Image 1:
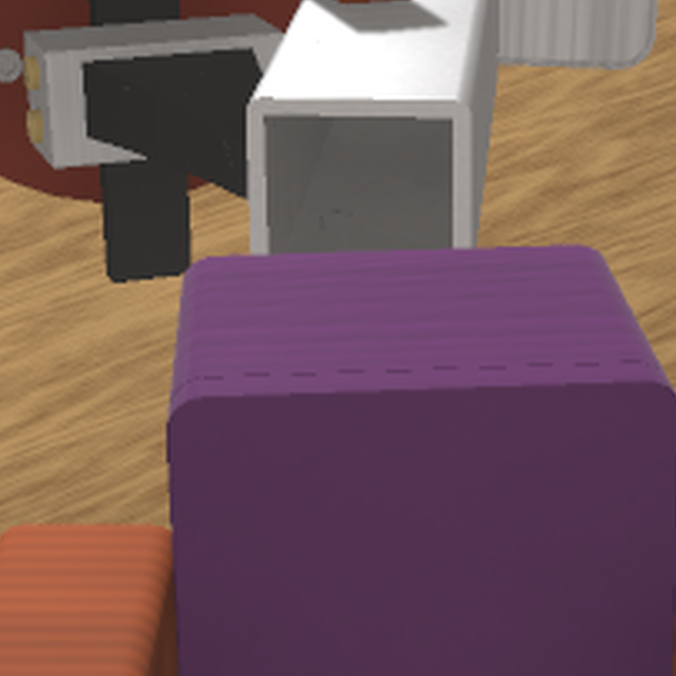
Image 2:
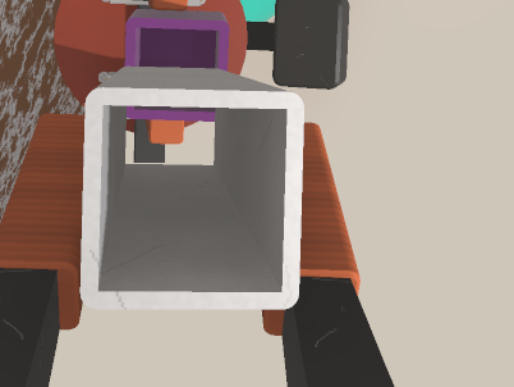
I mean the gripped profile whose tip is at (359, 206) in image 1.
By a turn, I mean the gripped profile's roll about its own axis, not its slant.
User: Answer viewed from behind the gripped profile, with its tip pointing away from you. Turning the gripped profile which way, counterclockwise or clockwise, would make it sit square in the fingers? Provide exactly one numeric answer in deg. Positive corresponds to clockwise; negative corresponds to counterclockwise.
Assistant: 1

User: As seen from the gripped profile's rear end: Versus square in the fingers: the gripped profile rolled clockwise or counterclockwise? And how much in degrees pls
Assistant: Counterclockwise, 1 degree

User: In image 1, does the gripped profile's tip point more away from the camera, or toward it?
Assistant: Toward

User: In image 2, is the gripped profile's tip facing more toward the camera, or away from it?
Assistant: Away
